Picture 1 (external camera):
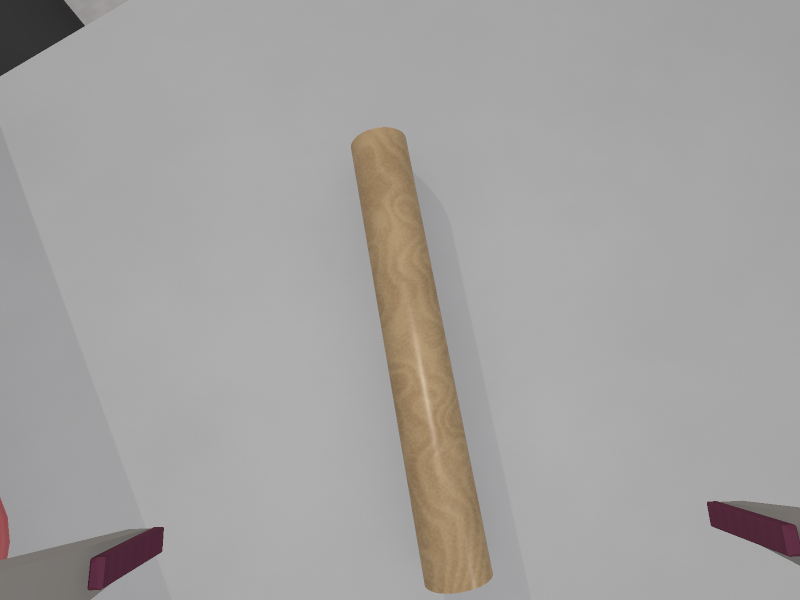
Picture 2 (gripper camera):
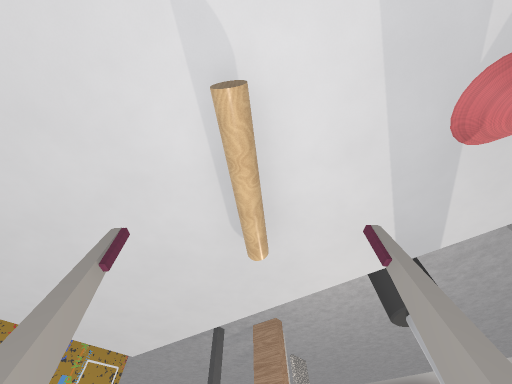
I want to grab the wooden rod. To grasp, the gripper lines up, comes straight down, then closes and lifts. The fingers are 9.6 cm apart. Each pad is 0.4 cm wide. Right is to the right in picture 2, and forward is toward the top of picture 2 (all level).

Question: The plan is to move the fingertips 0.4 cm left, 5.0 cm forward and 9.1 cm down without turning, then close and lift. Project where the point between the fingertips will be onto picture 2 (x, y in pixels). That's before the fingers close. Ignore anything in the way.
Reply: (240, 62)

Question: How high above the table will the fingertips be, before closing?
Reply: 0.9 cm

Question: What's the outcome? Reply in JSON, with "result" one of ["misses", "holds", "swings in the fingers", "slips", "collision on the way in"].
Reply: {"result": "misses"}

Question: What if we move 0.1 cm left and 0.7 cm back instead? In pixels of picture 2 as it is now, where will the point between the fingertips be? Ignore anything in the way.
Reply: (247, 240)

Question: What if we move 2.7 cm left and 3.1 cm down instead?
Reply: (195, 186)
